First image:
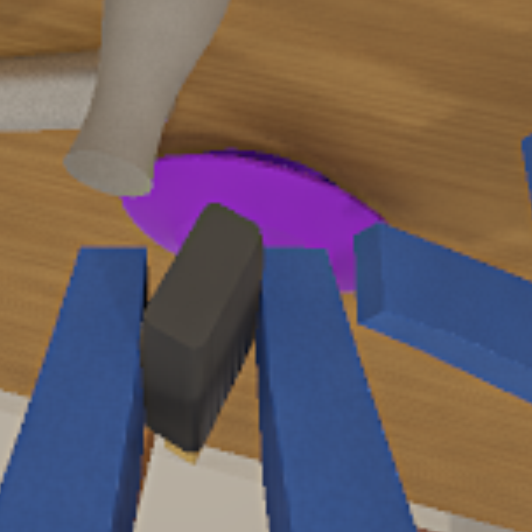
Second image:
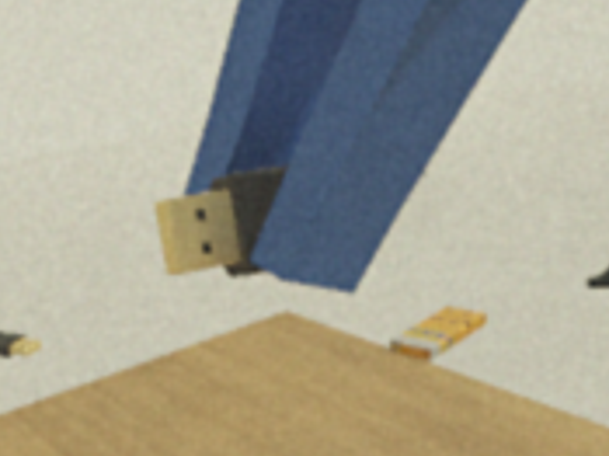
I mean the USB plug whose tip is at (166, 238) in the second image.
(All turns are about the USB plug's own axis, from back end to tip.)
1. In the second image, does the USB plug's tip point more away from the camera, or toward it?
toward
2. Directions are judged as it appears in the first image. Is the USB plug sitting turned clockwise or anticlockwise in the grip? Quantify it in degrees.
28° clockwise
